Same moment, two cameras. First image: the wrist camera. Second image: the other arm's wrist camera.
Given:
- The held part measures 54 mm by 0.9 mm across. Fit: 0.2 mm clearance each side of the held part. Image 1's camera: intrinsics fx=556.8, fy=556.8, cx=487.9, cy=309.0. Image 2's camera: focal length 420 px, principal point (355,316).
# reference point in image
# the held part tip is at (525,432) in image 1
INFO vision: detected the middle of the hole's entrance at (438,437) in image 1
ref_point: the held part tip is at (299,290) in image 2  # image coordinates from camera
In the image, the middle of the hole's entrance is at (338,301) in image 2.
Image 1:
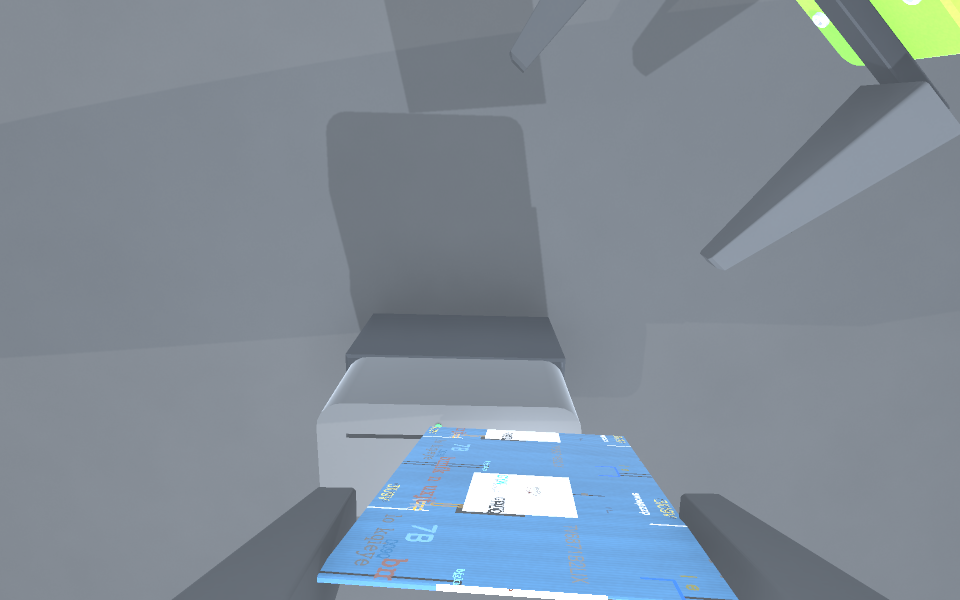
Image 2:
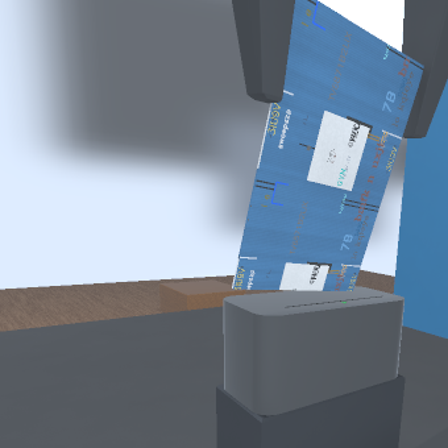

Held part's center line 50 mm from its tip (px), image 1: (524,494)
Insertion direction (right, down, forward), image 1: [-0.01, -0.27, 0.96]
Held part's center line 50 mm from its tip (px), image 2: (336,153)
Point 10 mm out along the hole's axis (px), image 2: (340,278)
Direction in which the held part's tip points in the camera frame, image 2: [-0.29, 0.89, 0.35]
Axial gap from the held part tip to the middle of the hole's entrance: 7.7 mm
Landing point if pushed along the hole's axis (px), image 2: (298,310)
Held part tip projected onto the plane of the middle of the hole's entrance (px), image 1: (523,420)

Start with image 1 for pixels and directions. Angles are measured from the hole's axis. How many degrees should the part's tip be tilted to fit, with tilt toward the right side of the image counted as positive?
-5°

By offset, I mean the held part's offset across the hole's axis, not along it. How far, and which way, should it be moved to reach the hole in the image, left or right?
25.0 mm left

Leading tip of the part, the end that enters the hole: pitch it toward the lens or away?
Toward the lens

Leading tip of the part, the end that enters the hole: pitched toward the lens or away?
Away

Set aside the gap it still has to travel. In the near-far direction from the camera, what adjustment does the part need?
Move it farther from the camera.

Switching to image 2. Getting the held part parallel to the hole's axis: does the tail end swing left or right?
Left

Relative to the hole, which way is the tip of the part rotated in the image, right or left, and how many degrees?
Left, 13 degrees

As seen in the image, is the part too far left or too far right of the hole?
Too far left
